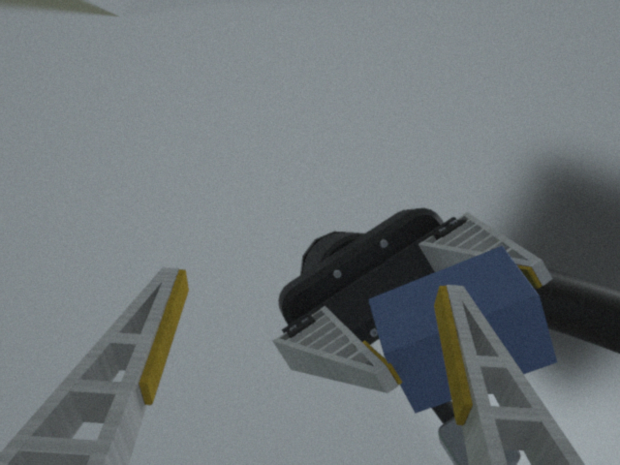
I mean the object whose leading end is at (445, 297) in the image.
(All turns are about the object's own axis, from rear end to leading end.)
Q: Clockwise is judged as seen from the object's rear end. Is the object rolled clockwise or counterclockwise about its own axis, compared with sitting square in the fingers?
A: Counterclockwise
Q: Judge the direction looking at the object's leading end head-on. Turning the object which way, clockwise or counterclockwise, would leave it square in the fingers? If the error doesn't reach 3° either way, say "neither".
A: Counterclockwise
